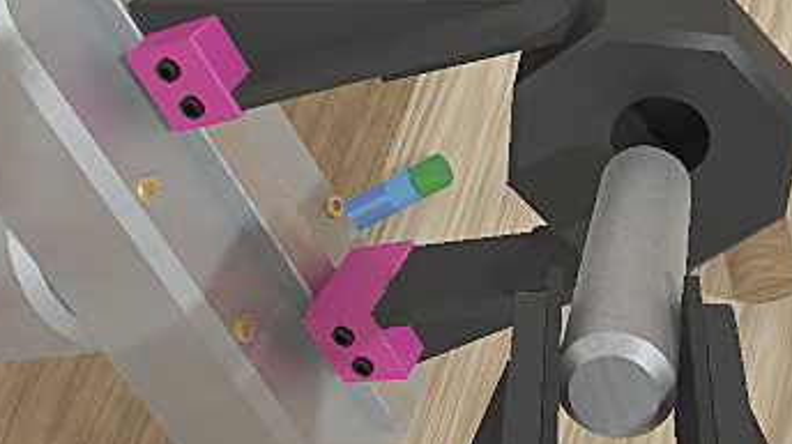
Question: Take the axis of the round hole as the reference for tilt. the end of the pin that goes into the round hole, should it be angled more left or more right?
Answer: left

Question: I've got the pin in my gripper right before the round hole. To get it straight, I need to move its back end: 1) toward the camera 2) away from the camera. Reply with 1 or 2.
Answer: 2

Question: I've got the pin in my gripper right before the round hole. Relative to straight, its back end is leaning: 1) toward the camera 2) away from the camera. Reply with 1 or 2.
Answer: 1

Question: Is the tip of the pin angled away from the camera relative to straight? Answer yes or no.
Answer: yes

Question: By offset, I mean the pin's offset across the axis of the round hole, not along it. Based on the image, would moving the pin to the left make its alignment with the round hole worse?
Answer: Yes

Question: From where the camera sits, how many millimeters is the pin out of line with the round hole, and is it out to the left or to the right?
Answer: 1.7 mm, to the left

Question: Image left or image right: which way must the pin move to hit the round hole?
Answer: Image right
